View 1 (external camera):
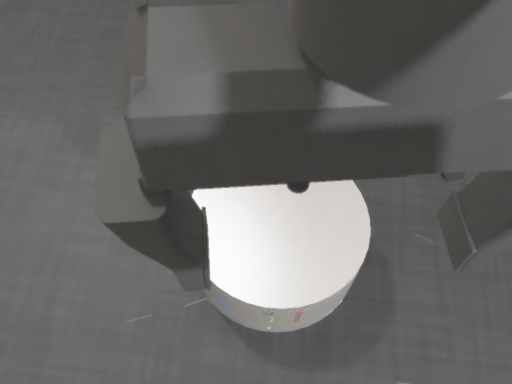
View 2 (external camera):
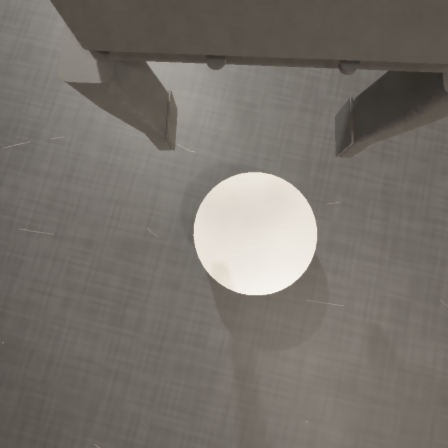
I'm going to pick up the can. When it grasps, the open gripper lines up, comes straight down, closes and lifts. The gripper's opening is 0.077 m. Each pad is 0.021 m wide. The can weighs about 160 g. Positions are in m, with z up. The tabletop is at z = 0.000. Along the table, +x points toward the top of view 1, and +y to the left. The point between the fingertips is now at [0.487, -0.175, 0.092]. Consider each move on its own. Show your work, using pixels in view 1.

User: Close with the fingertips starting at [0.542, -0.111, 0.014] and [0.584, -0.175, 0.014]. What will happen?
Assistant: Open fingertips: [171, 213] and [294, 148]
Their height above the table: 0.014 m
Way in: clear.
The fingers overlap it by 0.021 m from their tips.
They meet a corner or a slope.
That's too steep for friction to hold.
Answer: It slips out as the fingers close.

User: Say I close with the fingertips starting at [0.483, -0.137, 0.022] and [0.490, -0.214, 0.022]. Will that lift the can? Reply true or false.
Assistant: Open fingertips: [218, 323] and [390, 310]
Their height above the table: 0.022 m
Way in: clear.
The fingers overlap it by 0.013 m from their tips.
They only catch its edge, so the first finger pushes it aside.
Answer: false
